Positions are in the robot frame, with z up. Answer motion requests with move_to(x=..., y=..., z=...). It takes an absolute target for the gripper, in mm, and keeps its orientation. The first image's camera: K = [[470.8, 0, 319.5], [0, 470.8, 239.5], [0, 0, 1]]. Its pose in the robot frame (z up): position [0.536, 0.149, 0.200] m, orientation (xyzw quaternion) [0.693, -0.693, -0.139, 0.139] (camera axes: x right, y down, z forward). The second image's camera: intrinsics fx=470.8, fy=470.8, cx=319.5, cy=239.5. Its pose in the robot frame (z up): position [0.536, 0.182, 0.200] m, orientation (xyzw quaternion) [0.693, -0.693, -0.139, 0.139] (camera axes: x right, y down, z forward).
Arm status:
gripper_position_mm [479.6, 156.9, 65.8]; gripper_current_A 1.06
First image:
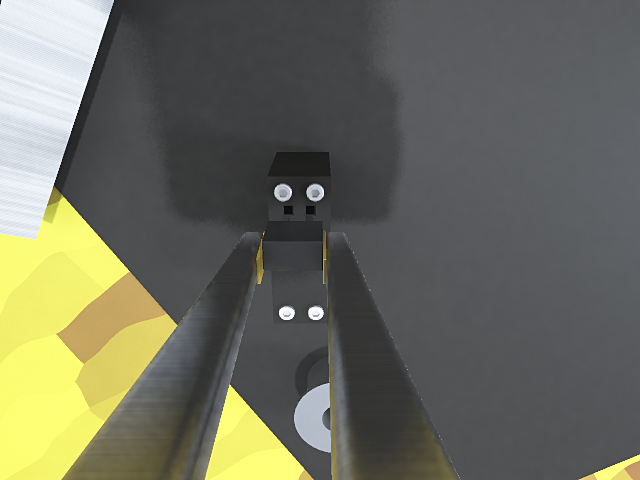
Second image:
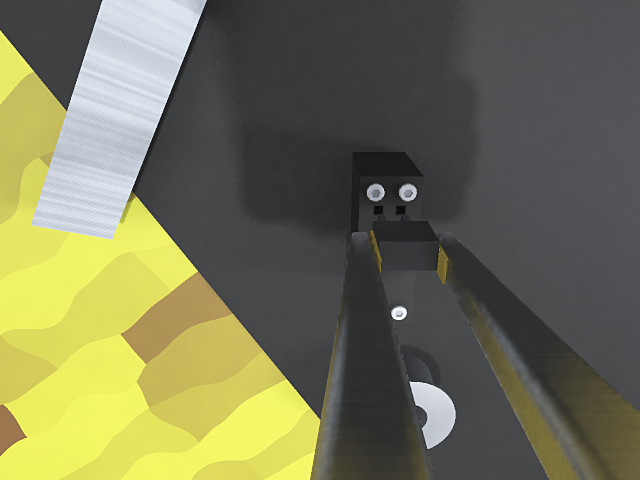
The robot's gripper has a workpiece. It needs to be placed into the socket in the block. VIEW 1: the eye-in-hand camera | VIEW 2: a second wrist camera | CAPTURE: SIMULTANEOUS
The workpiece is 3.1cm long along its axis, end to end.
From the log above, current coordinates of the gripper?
[479.6, 156.9, 65.8]
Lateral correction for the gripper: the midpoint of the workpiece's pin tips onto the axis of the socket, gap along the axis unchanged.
move_to(x=479.5, y=156.7, z=65.8)
